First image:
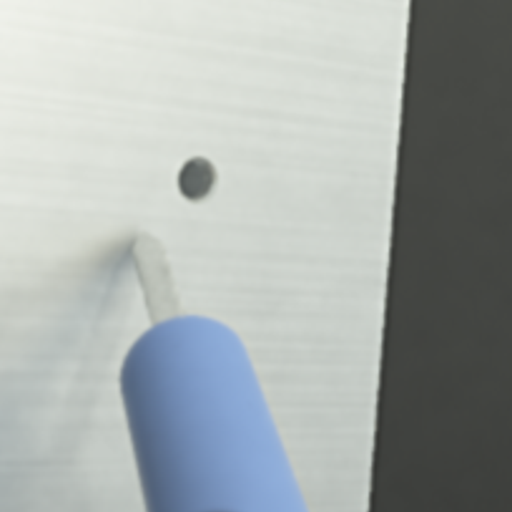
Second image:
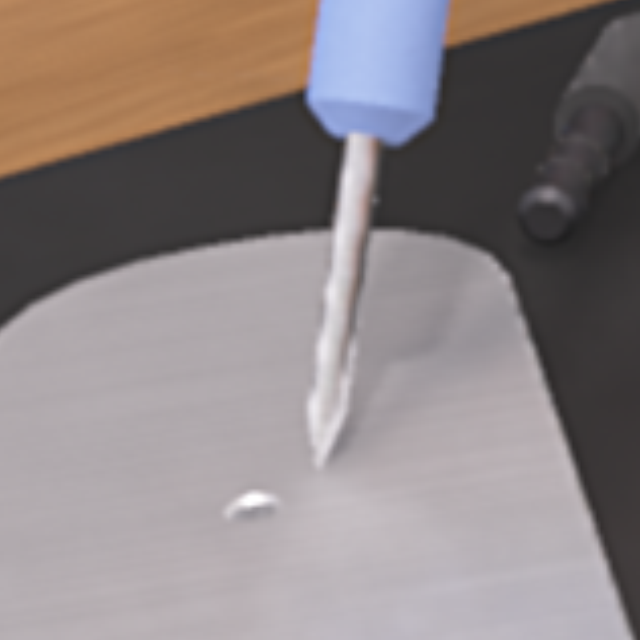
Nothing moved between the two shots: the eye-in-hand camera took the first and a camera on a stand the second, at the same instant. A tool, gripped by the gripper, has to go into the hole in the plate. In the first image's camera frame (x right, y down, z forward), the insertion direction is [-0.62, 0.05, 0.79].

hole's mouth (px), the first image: (197, 180)
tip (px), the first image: (143, 233)
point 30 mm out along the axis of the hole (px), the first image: (399, 188)
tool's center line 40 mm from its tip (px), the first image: (214, 472)
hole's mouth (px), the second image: (253, 508)
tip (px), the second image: (318, 466)
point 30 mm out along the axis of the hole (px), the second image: (182, 111)
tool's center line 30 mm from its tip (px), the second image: (376, 63)
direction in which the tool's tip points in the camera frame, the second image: [-0.14, 0.99, 0.01]
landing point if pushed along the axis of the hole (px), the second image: (319, 469)
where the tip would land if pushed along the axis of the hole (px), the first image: (141, 232)
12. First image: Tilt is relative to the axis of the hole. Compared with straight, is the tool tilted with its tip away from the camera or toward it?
It's tilted with its tip away from the camera.
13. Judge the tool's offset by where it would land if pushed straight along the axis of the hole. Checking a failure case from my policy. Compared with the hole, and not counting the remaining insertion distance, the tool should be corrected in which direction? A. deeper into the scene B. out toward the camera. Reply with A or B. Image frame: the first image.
A
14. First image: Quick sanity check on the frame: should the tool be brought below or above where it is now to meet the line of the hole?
Above
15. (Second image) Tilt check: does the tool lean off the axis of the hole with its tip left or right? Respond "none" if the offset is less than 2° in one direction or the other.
left
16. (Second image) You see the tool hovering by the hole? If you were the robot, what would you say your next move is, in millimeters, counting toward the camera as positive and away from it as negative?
+4.8 mm
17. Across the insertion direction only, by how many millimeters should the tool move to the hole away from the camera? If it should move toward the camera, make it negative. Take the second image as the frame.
-4.8 mm
